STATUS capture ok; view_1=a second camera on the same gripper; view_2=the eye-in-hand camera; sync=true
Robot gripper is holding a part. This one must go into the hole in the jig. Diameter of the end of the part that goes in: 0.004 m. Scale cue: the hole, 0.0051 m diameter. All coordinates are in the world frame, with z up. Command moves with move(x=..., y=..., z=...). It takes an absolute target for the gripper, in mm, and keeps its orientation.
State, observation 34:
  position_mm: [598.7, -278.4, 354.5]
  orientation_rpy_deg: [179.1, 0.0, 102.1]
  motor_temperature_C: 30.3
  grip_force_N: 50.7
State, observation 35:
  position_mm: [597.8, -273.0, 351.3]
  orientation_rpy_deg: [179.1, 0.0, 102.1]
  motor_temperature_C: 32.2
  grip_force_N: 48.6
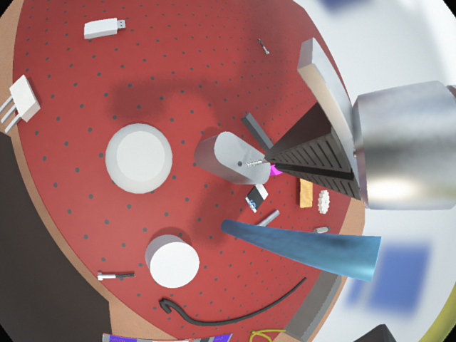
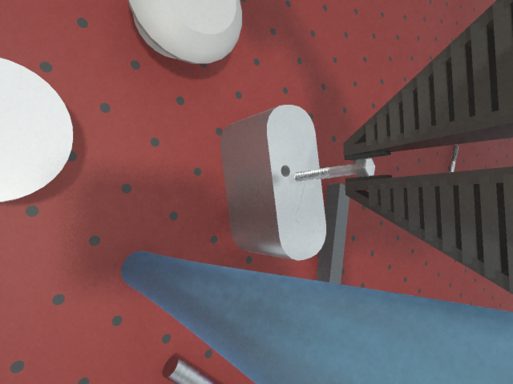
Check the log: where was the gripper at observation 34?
[598.7, -278.4, 354.5]
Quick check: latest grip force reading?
48.6 N
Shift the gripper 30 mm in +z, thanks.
move(x=597.8, y=-273.0, z=381.3)
